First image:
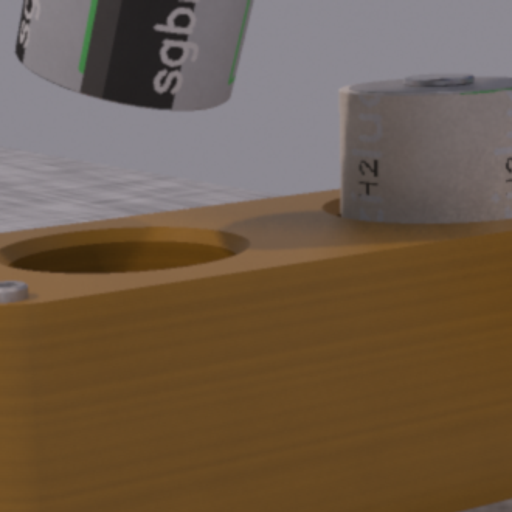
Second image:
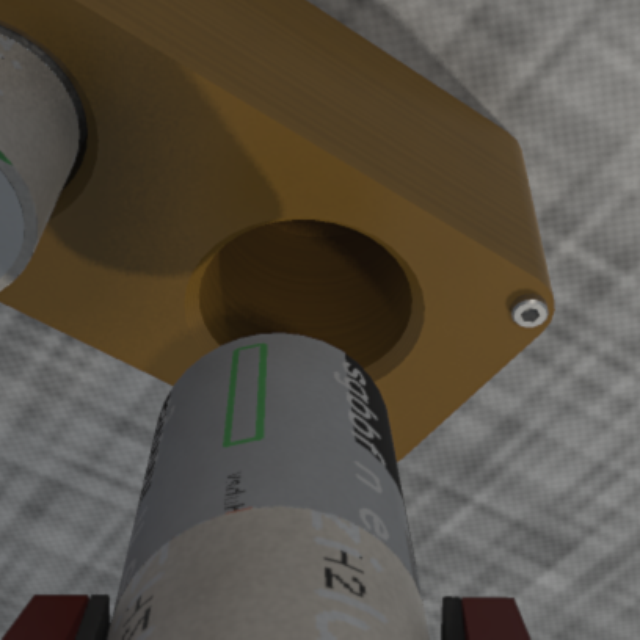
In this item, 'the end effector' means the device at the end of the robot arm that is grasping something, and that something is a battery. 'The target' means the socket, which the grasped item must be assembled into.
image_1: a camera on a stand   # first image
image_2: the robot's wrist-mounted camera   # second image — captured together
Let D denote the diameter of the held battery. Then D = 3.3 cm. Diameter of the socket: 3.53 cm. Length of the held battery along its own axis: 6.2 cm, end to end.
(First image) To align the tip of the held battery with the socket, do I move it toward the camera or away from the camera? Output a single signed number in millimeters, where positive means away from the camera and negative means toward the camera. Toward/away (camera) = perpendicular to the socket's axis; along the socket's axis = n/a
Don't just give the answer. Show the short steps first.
The first image: tip at [123, 72], socket at [121, 248]
The second image: tip at [274, 440], socket at [305, 312]
Let g be the gap along the axis, d the offset away from the first image's camera, and s the offset to the right in the first image
s ≈ 1.6 mm
In the first image it looks 26.2 mm out along the axis: 0.98 g + 0.17 d = 26.2
In the second image it looks -2.8 mm across the axis (right is positive): -0.85 d - 0.53 s = -2.8
Solving: g = 26.3 mm, d = 2.3 mm
Answer: -2.3

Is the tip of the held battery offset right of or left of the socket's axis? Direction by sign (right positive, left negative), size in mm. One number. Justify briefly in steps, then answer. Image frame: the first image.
Tip at [123, 72], socket at [121, 248]
Gap along the axis ≈ 26.2 mm
Pushed straight in, it lands at [131, 245]
Its miss has a component of 10.5 px right
Scale that way ≈ 6.54 px/mm
Offset = 10.5 / 6.54 = 1.6 mm
Answer: 1.6

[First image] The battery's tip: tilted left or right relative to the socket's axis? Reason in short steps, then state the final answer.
Tip at [123, 72]
10 mm back along its center line: [136, 7]
If it were straight, that would be at [120, 4]
The difference has a component of 16.5 px right
At about 6.79 px/mm, that's 16.5 / 6.79 = 2.4 mm
Its tail end leans asin(2.4 / 10) = 14° that way, so its tip points left
Answer: Left

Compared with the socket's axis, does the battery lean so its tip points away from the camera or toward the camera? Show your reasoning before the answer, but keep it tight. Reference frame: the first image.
If it were straight, the battery would be seen about 86° from end-on
It's seen about 74° from end-on
Its tail end leans 86 - 74 = 12° toward the camera, so its tip points away from the camera
Answer: Away

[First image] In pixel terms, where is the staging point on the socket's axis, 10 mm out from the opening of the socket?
[118, 183]

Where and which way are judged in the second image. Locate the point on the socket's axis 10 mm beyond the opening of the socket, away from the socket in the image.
[301, 357]

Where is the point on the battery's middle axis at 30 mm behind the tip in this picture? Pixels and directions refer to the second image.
[271, 586]

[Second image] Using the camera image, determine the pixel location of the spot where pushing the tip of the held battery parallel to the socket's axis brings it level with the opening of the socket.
[288, 310]
